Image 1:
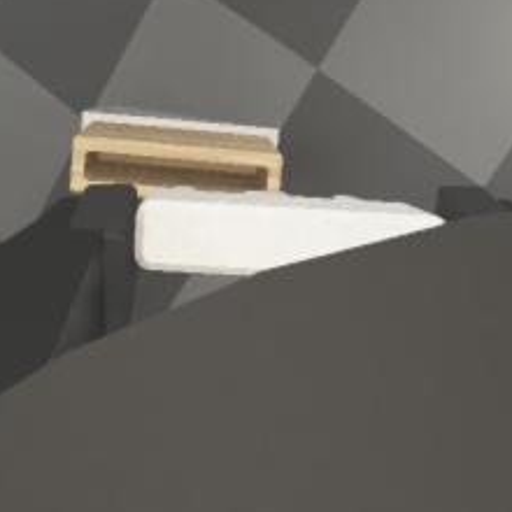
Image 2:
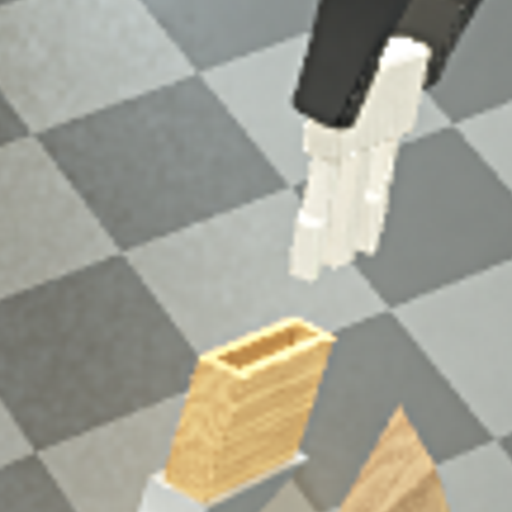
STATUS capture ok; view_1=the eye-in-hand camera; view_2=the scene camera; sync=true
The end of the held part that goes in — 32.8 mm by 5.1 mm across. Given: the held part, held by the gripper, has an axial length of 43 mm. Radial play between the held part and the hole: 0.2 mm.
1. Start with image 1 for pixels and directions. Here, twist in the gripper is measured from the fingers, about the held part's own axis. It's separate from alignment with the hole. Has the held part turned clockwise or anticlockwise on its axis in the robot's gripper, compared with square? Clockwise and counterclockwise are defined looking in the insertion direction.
Clockwise
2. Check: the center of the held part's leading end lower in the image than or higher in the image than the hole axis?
Lower
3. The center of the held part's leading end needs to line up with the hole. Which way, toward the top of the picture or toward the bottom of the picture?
Up
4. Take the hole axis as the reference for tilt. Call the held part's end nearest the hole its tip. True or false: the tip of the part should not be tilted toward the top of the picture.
False
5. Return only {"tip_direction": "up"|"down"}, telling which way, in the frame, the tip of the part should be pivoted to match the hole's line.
{"tip_direction": "up"}
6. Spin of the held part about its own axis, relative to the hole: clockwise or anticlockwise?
Anticlockwise
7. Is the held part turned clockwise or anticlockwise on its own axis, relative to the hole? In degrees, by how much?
Anticlockwise, 1.8 degrees
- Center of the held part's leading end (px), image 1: (263, 206)
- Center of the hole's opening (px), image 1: (175, 173)
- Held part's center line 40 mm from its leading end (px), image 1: (292, 240)
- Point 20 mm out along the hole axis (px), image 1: (173, 194)
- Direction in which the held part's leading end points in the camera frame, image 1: [-0.02, -0.09, 1.00]
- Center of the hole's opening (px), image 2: (268, 345)
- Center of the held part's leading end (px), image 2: (332, 261)
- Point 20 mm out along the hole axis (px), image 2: (297, 254)
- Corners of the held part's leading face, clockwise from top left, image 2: (288, 273), (353, 243), (376, 250), (311, 281)
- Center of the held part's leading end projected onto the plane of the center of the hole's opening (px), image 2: (310, 333)
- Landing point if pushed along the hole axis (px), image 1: (256, 189)
